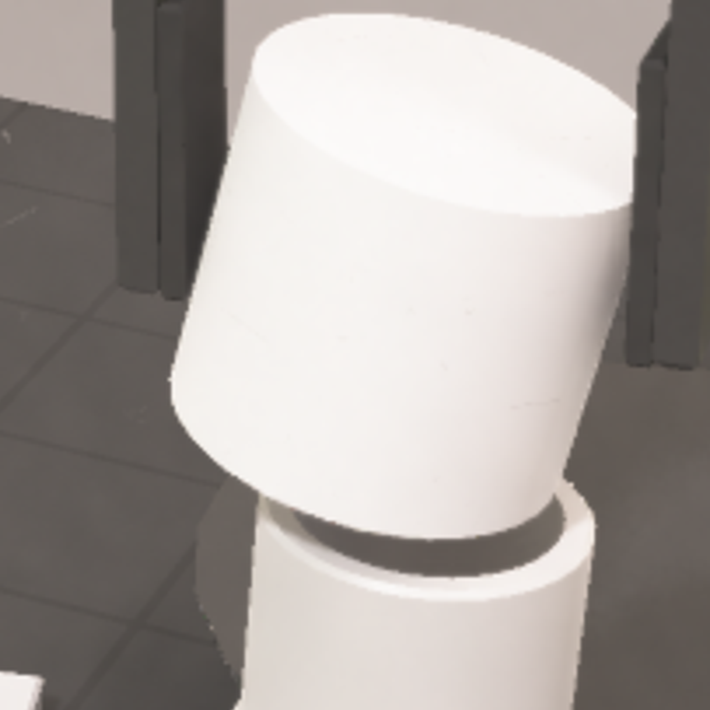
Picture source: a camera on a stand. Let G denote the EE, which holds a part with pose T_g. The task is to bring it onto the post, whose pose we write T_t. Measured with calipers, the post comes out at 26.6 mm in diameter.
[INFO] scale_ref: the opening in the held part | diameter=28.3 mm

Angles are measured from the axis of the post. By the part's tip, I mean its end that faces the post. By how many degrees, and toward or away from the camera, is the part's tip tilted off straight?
1.6 degrees, away from the camera.
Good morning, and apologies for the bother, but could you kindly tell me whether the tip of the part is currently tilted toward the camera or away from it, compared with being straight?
Away
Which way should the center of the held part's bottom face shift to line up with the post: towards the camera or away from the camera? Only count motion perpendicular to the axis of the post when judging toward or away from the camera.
towards
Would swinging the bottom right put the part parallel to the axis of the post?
yes
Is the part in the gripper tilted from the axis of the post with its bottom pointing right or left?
left
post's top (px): (427, 506)
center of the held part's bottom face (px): (364, 426)
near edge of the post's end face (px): (420, 588)
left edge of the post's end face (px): (266, 489)
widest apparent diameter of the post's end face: 323 px
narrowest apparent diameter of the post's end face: 157 px
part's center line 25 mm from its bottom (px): (446, 148)
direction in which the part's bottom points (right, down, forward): [-0.22, 0.86, 0.47]
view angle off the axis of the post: 60.8°
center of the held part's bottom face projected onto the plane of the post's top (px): (358, 492)
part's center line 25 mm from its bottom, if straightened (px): (393, 135)
